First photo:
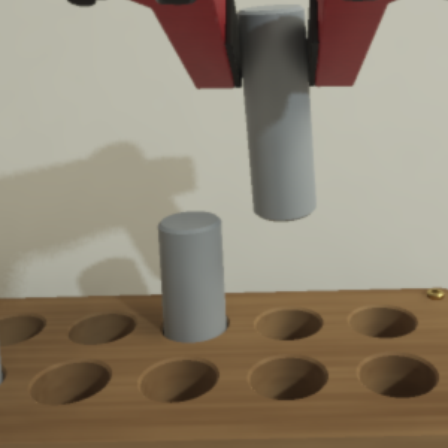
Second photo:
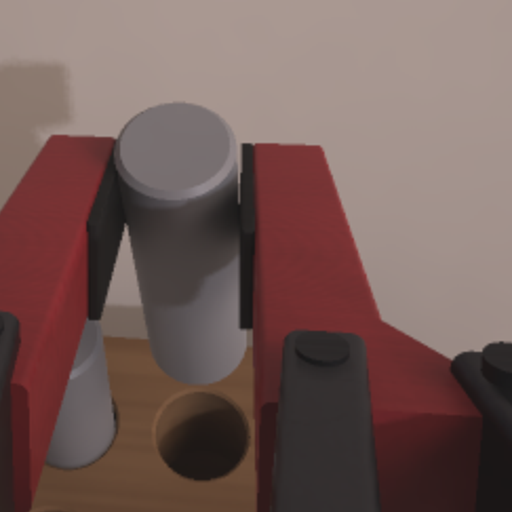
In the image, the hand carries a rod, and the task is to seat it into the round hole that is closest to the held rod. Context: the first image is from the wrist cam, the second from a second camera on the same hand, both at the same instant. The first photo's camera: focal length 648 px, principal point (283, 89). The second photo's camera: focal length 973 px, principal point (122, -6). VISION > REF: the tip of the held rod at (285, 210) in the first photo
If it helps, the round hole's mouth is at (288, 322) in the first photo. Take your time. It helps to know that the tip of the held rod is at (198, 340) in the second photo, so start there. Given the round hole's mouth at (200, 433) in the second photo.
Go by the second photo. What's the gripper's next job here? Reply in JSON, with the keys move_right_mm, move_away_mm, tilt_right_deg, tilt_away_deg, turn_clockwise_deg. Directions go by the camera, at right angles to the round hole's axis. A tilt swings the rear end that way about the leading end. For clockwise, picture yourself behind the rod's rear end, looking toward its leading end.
{"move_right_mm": -0.1, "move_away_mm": 0.1, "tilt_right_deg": 2, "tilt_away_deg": 4, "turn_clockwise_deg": 0}
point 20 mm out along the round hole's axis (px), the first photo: (286, 247)
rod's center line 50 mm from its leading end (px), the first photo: (270, 8)
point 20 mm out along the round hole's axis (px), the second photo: (198, 372)
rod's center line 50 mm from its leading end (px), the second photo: (174, 146)
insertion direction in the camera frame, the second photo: [0.07, 0.79, 0.61]
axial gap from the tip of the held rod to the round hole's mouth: 29.7 mm
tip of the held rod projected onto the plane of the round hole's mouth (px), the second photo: (201, 433)
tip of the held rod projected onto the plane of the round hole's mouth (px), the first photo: (288, 322)
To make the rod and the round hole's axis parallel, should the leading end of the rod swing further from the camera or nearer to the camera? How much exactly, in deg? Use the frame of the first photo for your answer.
nearer, 5°
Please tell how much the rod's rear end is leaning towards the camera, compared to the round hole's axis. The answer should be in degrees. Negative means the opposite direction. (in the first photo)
5
